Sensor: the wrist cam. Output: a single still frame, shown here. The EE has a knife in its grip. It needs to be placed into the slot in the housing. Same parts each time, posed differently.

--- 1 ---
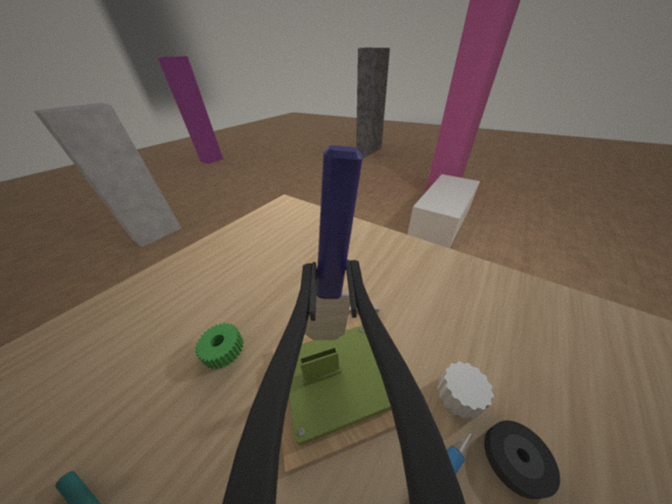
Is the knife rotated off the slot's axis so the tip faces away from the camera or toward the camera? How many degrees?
toward, 1.6°
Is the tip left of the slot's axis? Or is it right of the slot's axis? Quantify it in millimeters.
right, 5.7 mm
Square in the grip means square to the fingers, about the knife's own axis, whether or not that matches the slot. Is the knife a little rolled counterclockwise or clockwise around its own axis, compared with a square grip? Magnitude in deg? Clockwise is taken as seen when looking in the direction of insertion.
counterclockwise, 0.2°
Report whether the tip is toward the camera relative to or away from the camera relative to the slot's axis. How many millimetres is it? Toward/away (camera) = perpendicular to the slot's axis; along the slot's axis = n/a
toward, 4.8 mm
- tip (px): [324, 339]
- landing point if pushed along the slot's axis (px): [326, 359]

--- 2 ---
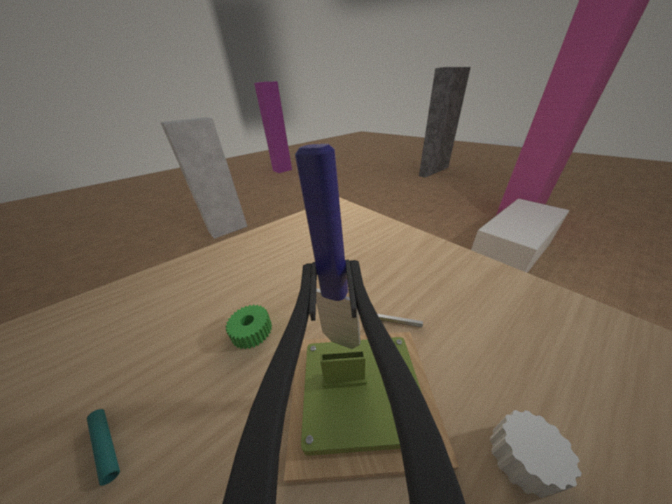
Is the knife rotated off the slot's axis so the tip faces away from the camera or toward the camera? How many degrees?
toward, 2.3°
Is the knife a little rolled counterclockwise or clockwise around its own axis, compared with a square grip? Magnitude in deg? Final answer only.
clockwise, 28.2°
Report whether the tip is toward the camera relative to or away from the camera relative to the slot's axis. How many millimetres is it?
away, 2.7 mm
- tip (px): [341, 344]
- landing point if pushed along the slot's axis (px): [342, 352]

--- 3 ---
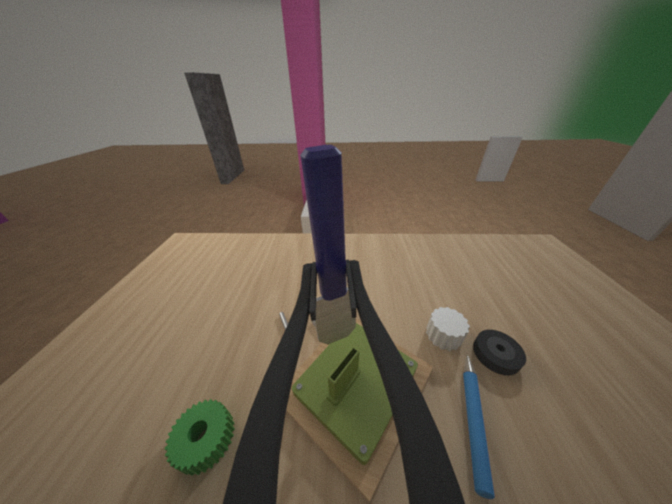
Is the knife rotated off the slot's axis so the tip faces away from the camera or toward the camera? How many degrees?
away, 0.1°
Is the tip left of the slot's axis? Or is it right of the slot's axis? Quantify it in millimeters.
left, 4.5 mm
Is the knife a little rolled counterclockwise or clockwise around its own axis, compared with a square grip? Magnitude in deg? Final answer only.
counterclockwise, 19.7°
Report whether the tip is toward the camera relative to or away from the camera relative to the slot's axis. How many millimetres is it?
away, 3.6 mm
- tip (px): [337, 339]
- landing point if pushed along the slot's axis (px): [338, 358]

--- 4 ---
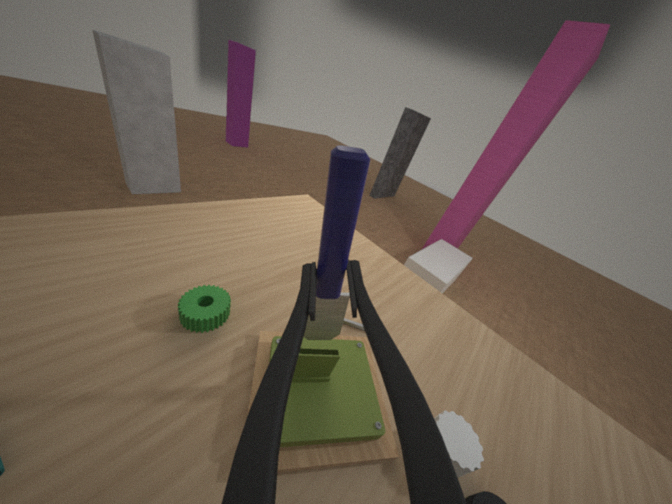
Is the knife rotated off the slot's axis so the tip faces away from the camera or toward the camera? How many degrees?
away, 4.9°
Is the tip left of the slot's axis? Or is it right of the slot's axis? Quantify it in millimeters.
left, 3.7 mm
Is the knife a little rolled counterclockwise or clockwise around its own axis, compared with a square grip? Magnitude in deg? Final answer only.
counterclockwise, 2.3°
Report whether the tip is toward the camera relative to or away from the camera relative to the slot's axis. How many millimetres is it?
away, 0.7 mm
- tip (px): [319, 339]
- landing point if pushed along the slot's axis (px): [315, 348]

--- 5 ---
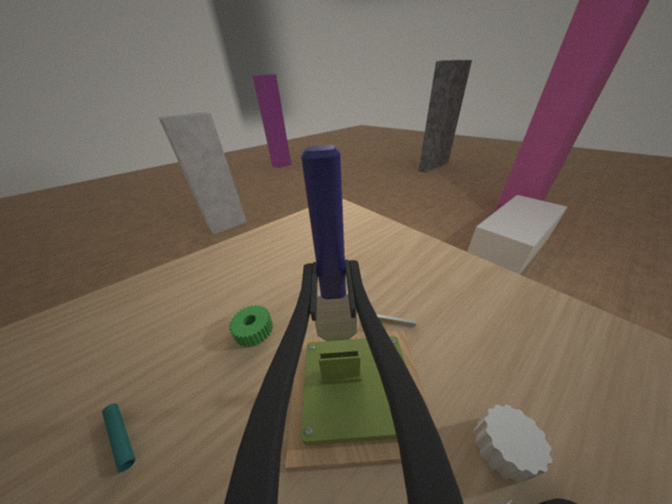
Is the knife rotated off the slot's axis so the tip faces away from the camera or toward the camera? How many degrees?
0.0°
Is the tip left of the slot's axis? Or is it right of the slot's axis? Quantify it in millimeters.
0.0 mm
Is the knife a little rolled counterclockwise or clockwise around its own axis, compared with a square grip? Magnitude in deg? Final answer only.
0.0°
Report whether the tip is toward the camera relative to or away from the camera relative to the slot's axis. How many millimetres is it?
0.0 mm
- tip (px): [337, 339]
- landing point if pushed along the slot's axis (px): [339, 354]
